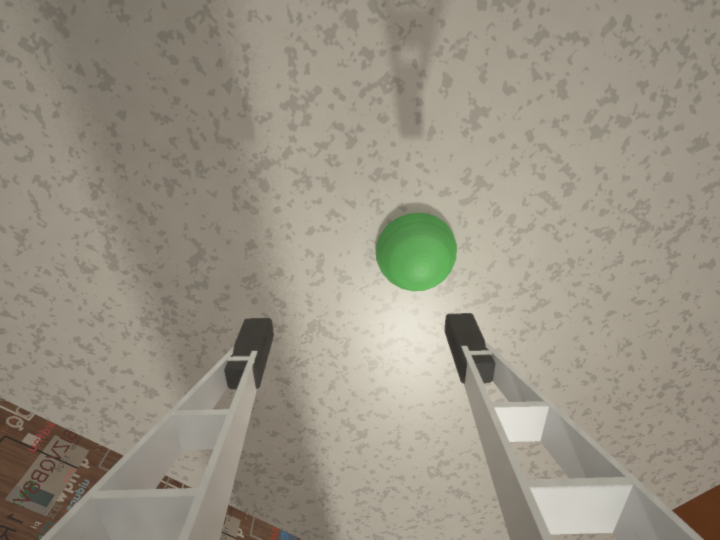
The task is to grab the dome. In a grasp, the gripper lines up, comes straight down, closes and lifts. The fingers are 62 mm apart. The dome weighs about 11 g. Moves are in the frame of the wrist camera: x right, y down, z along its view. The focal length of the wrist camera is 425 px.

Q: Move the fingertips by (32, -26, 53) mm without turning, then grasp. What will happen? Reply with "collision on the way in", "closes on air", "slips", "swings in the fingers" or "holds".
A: slips

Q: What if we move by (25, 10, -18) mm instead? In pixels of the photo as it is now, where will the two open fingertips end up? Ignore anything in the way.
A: (339, 366) and (532, 361)

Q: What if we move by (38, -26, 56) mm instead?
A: (372, 259) and (498, 256)
